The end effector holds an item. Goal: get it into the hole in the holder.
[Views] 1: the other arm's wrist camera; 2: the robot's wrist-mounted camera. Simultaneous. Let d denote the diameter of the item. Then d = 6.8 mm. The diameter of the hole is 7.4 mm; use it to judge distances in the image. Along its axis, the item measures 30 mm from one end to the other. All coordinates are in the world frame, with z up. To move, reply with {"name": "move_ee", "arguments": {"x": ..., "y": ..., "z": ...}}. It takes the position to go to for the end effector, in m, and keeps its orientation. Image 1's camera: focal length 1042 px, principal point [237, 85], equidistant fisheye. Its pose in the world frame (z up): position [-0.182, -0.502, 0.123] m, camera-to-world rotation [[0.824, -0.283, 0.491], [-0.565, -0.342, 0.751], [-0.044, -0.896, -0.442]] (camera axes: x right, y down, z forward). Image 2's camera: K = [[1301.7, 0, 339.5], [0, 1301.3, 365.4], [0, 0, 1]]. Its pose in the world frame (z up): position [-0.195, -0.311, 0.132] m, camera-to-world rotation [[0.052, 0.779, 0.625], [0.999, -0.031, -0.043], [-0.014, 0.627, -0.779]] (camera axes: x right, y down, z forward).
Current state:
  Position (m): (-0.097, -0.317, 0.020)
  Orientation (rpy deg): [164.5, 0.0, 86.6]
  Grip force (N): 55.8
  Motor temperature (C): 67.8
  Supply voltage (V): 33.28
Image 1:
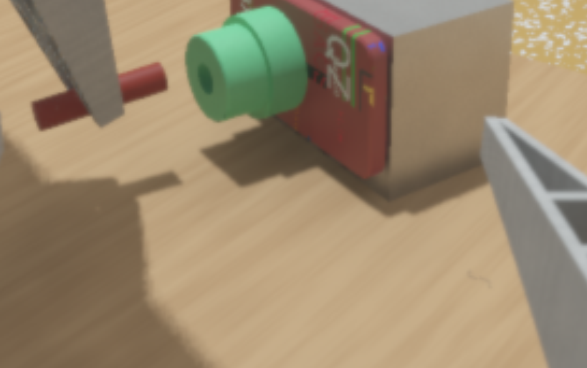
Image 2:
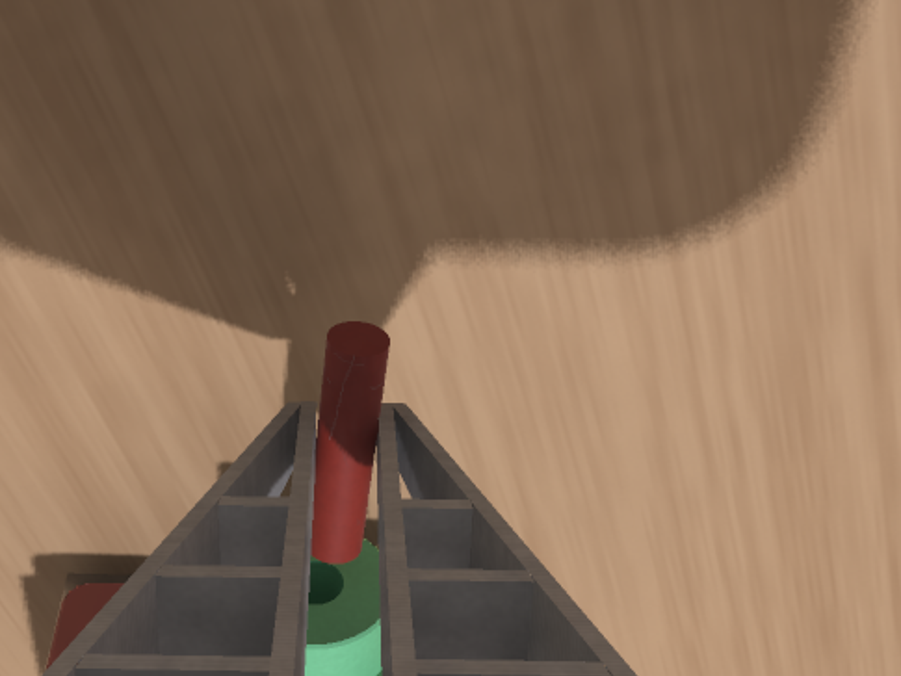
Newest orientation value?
[164.5, 0.0, 86.6]

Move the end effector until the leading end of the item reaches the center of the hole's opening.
{"name": "move_ee", "arguments": {"x": -0.088, "y": -0.320, "z": 0.018}}

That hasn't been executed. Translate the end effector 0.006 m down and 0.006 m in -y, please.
{"name": "move_ee", "arguments": {"x": -0.097, "y": -0.323, "z": 0.014}}
